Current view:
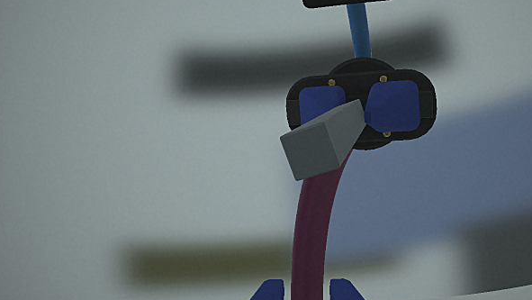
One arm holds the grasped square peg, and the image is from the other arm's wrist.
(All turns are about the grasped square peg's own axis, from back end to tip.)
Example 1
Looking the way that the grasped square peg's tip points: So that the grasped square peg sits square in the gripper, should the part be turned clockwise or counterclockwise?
counterclockwise

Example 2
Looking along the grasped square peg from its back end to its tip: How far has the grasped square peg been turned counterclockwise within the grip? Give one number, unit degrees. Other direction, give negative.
-16

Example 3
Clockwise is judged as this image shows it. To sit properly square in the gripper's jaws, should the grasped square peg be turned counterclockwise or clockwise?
clockwise

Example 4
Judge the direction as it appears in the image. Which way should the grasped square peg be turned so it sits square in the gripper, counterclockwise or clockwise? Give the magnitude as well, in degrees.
16° clockwise
